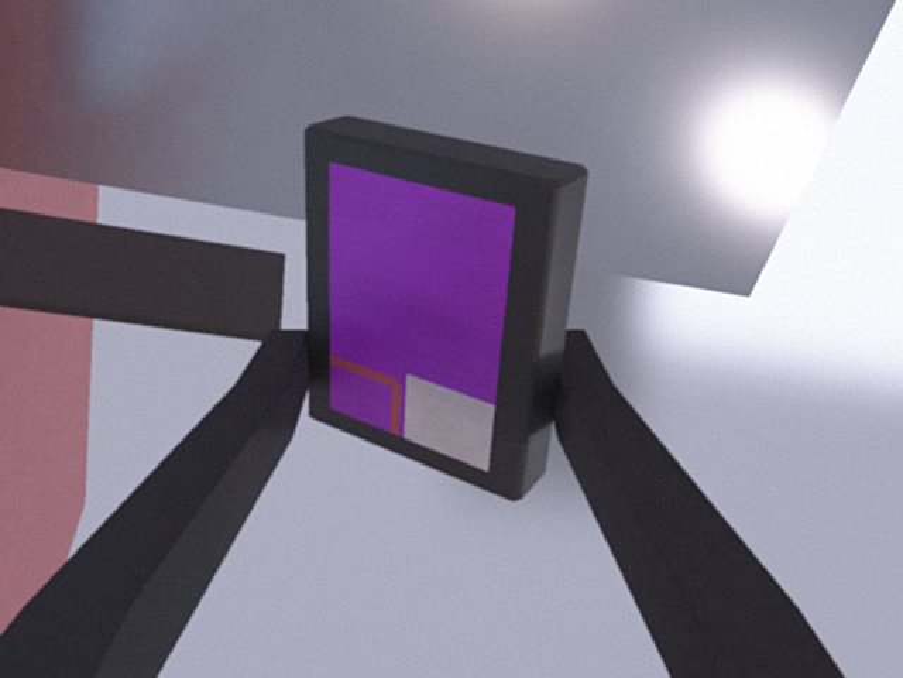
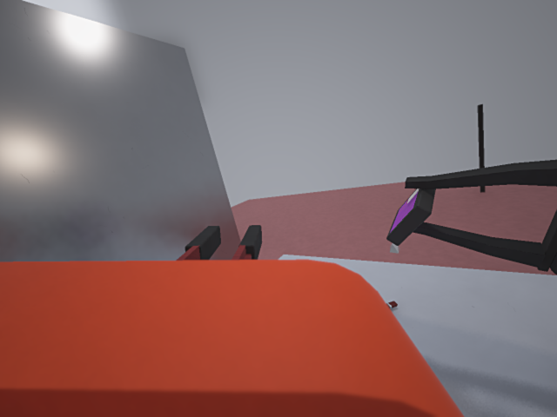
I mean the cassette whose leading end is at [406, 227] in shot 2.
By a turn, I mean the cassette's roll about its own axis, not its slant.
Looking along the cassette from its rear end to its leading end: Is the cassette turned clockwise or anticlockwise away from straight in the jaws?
anticlockwise
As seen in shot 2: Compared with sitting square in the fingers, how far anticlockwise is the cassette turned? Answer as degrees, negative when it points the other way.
-31
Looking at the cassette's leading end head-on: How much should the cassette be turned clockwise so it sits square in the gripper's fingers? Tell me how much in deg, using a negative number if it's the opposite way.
-31
